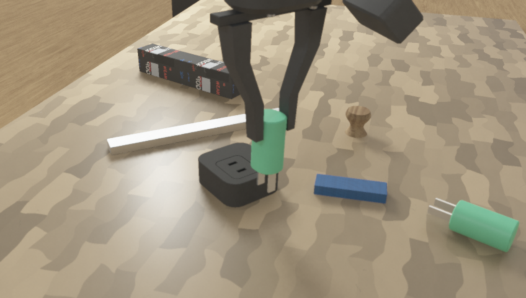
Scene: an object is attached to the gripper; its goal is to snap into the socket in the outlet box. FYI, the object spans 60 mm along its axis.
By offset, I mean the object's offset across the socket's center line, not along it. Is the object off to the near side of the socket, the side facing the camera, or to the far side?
near
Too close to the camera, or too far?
Too close.
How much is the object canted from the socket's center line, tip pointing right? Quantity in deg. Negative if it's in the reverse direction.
-1
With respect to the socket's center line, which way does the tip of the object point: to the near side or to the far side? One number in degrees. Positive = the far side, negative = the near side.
-1
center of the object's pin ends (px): (265, 187)
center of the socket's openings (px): (237, 166)
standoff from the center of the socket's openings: 0.2 mm
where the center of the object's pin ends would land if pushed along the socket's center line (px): (265, 187)
